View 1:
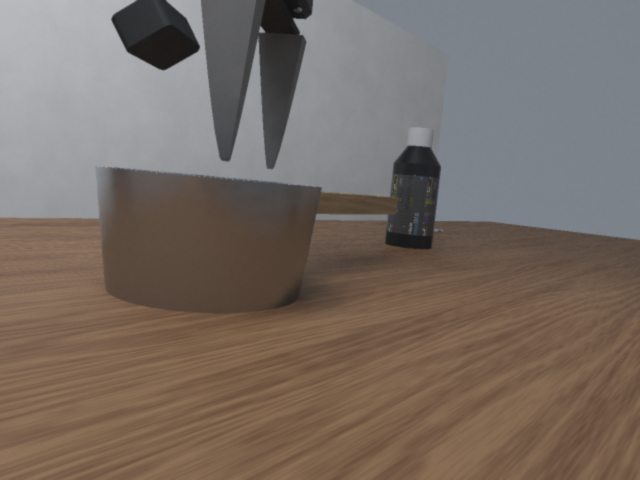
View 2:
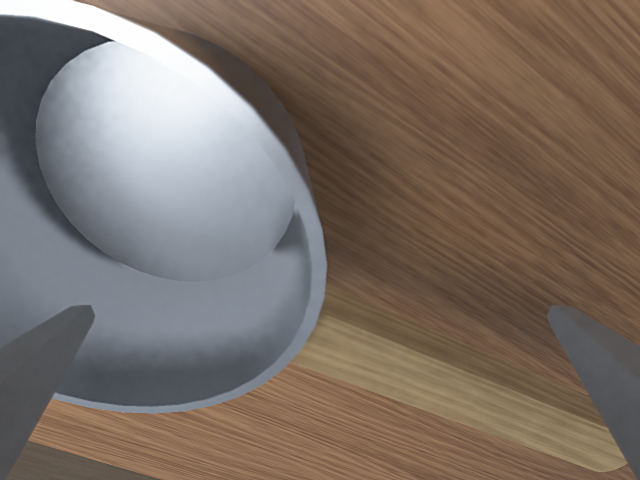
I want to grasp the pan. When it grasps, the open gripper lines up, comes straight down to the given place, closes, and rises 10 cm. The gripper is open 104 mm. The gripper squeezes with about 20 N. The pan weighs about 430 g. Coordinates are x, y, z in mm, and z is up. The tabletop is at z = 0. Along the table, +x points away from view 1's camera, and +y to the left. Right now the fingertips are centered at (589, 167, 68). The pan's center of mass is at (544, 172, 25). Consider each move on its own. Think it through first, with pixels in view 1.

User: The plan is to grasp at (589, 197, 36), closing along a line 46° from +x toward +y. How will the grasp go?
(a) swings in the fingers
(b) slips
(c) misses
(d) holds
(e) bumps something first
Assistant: Open fingertips: (159, 204) and (251, 222)
Their height above the table: 36 mm
Way in: clear.
The fingers overlap it by 23 mm from their tips.
Width at the pads: 11 mm
Once gripped, the pads press on it about 15° from head-on.
Weight: about 430 g
Center of mass: (225, 241), 48 mm horizontally from the middle of where it's gripped
That's more twist than the pads can resist.
Answer: a

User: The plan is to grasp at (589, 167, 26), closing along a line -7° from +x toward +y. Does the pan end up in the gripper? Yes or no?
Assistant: Open fingertips: (220, 240) and (264, 226)
Their height above the table: 26 mm
Way in: clear.
The fingers overlap it by 33 mm from their tips.
Width at the pads: 7 mm
Once gripped, the pads press on it head-on.
Weight: about 430 g
Center of mass: (225, 241), 43 mm horizontally from the middle of where it's gripped
The pads can hold that.
Answer: Yes
